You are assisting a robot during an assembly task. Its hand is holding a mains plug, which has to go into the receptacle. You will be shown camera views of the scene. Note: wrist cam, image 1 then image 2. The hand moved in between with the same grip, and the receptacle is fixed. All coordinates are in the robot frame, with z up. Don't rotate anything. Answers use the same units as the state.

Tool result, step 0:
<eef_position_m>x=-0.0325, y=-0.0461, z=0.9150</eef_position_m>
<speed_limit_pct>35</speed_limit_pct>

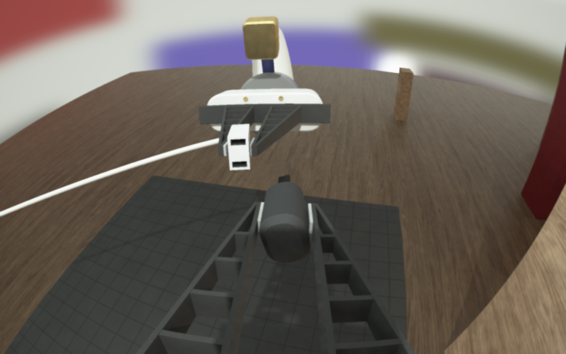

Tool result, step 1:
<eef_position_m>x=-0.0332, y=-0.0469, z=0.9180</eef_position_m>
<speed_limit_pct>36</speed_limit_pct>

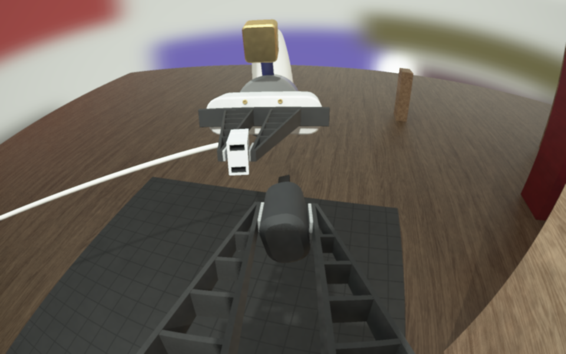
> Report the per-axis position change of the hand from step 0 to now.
x=-0.0007, y=-0.0008, z=0.0030

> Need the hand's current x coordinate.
-0.0332
